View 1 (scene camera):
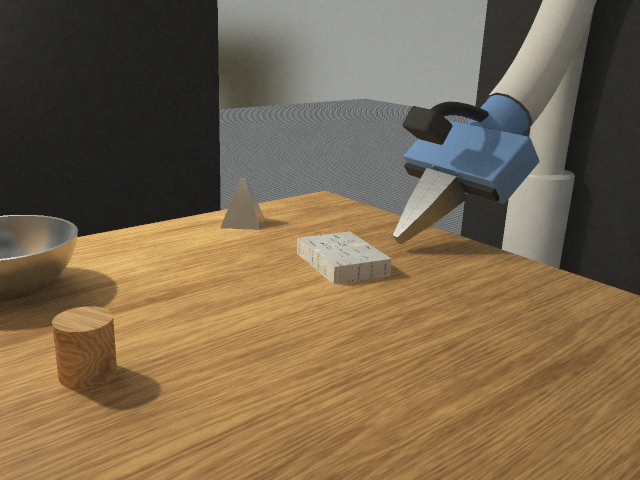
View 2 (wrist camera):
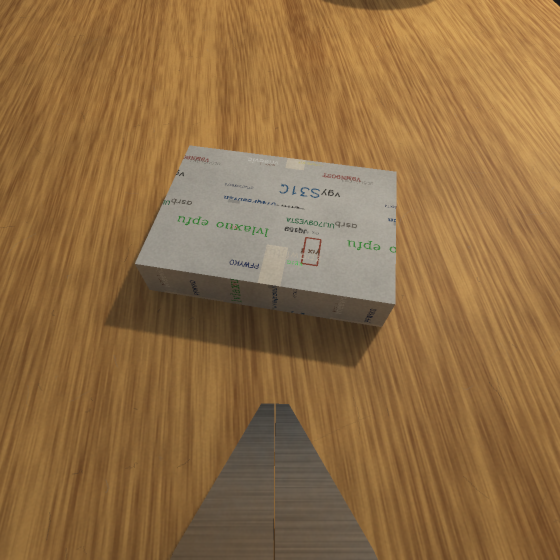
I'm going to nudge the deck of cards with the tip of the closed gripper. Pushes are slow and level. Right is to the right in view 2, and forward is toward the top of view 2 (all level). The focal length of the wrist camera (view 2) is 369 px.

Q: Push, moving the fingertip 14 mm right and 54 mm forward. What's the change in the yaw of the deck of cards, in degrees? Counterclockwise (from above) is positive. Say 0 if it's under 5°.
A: 16

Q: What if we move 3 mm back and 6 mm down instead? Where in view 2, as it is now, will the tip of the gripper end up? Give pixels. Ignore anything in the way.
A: (274, 435)

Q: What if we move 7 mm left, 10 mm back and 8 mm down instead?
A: (250, 462)
